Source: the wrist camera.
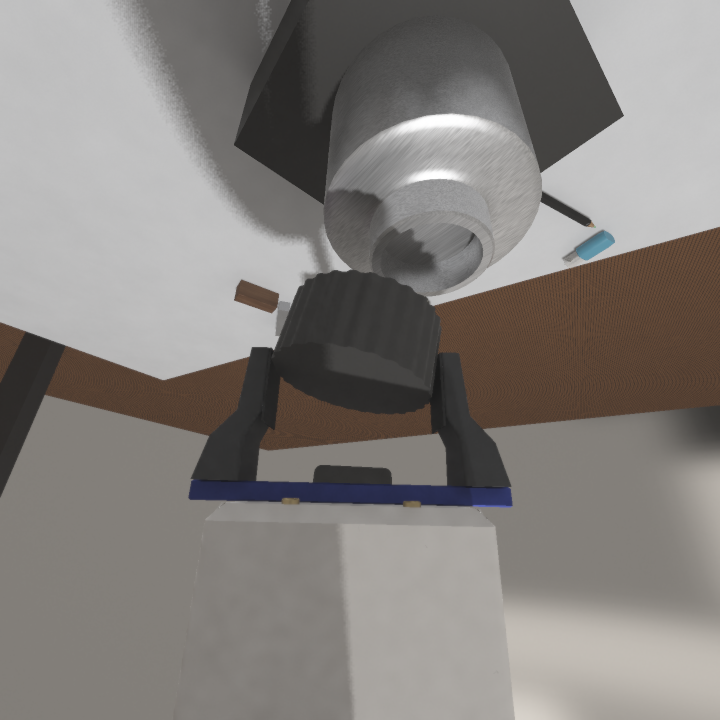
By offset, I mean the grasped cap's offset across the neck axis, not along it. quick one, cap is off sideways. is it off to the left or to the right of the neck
to the left
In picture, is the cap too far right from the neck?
No
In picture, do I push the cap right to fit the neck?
Yes
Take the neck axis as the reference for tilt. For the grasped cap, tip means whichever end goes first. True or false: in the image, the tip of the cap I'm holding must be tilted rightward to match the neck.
False
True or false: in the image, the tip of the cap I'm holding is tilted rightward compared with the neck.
True
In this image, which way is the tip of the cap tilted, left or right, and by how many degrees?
Right, 11 degrees
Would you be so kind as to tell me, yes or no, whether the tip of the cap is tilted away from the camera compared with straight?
Yes
